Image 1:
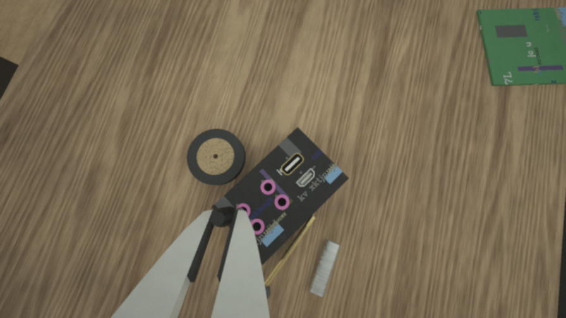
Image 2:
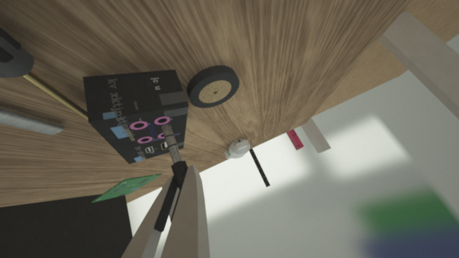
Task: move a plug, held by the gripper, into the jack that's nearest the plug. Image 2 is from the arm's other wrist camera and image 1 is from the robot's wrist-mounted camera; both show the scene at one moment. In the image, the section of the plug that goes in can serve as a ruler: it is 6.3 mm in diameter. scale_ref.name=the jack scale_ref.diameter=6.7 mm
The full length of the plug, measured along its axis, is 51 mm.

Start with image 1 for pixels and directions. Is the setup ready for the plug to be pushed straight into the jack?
No. Tilt the plug's rear end 3° down in the image, pivoting on its tip. Move the plug 1 mm right. Then push it straight in.
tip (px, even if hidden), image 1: [239, 211]
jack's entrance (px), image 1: [242, 211]
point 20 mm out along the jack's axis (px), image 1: [236, 214]
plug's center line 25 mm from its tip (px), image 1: [231, 214]
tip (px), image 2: [165, 125]
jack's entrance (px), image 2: [162, 120]
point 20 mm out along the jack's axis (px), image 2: [169, 144]
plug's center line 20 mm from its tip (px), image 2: [173, 150]
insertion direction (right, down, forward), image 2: [-0.39, -0.86, 0.32]
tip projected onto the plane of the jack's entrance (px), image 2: [163, 119]
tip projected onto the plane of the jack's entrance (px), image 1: [241, 210]

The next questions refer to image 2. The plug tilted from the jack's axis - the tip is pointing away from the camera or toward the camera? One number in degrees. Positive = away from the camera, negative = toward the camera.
-2

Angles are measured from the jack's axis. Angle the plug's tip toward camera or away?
away
